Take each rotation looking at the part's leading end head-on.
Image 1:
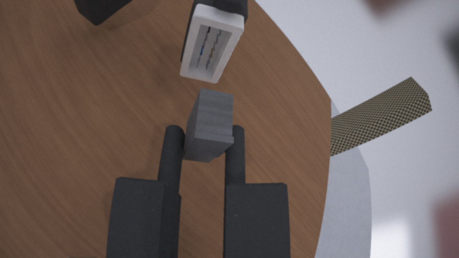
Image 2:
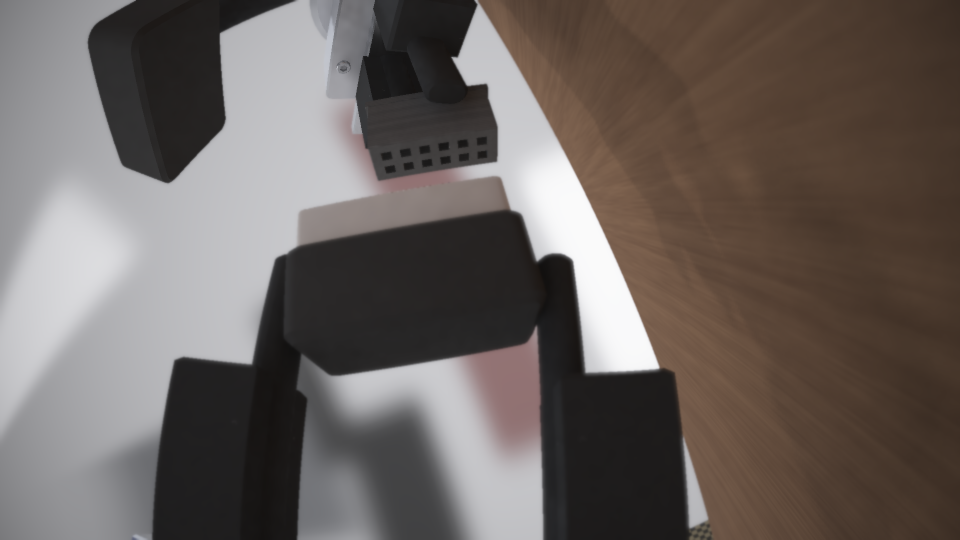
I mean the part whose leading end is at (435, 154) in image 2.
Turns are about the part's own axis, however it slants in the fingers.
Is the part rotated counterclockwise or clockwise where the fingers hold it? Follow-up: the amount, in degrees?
counterclockwise, 21°
